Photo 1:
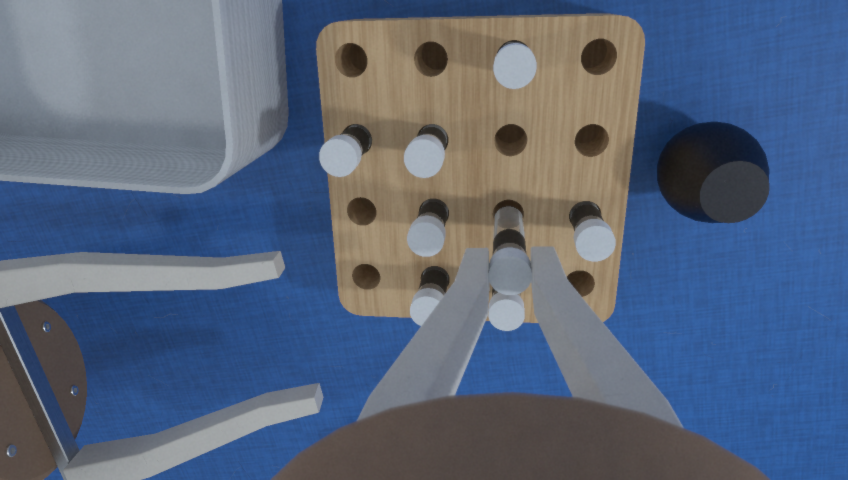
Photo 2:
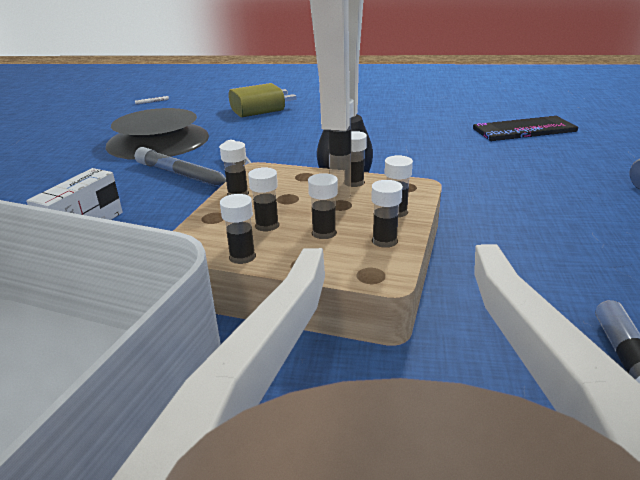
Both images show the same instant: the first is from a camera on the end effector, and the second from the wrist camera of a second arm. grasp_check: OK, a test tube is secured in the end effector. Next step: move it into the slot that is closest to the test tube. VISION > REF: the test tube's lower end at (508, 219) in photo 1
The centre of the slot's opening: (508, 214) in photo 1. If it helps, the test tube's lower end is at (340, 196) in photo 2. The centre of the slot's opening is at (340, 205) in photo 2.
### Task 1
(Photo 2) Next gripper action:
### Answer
It's lined up and straight, so guide it straight in.
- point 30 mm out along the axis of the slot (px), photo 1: (509, 242)
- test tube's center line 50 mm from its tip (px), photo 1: (510, 273)
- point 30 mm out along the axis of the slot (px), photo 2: (340, 153)
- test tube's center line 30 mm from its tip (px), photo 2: (339, 143)
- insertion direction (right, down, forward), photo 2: [0.03, 0.86, 0.51]
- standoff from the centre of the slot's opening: 5.6 mm
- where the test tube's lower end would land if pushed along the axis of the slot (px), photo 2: (340, 205)
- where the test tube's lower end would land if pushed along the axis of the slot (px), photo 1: (508, 214)
